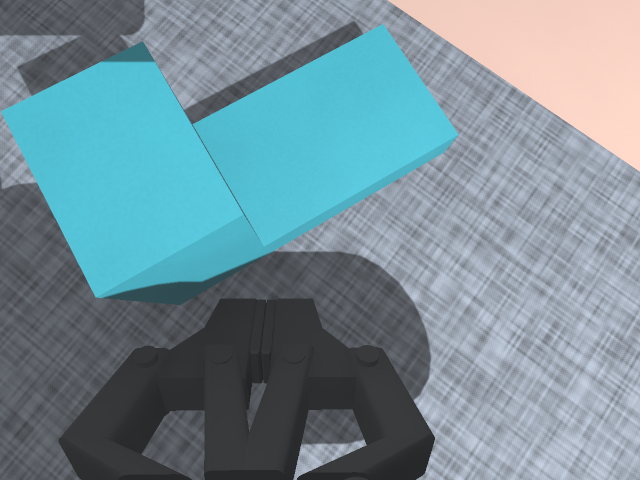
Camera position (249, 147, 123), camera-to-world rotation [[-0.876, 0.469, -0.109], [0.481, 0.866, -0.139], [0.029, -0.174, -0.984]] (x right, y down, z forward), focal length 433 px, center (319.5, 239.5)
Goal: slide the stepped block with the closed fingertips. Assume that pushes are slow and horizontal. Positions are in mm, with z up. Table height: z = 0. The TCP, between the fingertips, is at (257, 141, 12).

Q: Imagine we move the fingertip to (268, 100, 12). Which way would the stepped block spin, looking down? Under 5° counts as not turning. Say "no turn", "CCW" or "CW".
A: CW

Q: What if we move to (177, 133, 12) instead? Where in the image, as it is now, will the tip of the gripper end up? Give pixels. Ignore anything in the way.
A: (513, 143)

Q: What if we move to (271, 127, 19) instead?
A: (185, 286)
